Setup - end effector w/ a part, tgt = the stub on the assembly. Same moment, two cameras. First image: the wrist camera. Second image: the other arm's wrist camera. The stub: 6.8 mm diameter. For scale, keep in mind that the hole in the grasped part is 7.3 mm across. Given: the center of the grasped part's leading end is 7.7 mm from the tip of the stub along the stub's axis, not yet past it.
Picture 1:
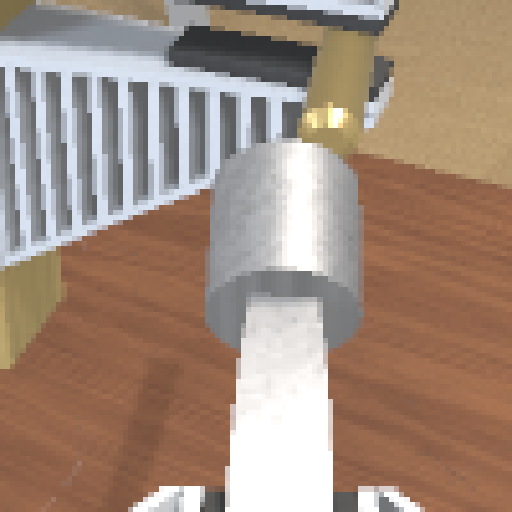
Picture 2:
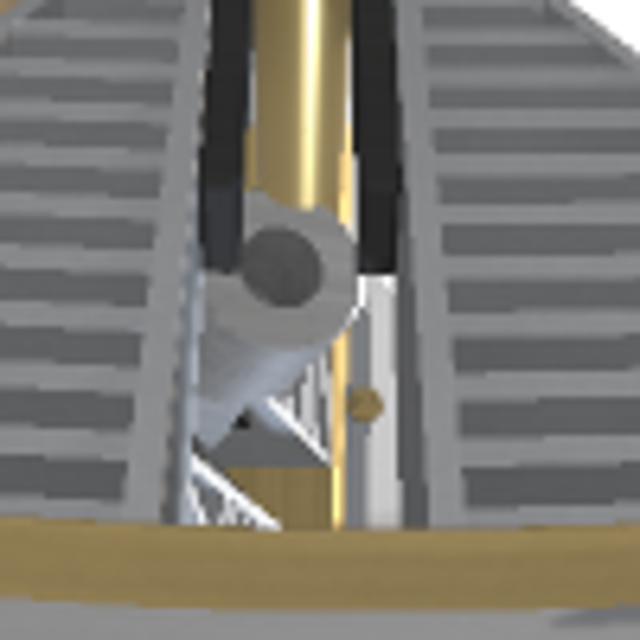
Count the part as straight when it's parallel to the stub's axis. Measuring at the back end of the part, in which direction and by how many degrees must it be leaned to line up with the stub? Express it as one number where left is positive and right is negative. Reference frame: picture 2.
-16.4°
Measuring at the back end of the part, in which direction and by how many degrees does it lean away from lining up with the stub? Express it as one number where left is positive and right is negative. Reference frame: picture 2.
+16.4°
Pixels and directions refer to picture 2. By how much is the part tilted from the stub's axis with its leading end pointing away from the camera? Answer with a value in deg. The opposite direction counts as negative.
-7.5
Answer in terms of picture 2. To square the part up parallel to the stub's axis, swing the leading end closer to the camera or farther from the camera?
farther
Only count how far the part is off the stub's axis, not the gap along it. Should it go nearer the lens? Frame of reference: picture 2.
No
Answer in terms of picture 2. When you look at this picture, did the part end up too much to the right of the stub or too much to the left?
left
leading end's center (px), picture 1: (285, 188)
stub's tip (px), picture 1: (328, 140)
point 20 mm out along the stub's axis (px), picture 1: (304, 250)
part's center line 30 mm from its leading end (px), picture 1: (280, 451)
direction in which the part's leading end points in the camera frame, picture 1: [0.01, -0.86, 0.50]
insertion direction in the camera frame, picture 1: [0.12, -0.68, 0.73]
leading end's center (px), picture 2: (280, 267)
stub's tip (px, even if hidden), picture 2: (299, 182)
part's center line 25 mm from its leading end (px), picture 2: (207, 361)
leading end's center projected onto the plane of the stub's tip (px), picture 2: (280, 218)
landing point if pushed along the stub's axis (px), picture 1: (295, 149)
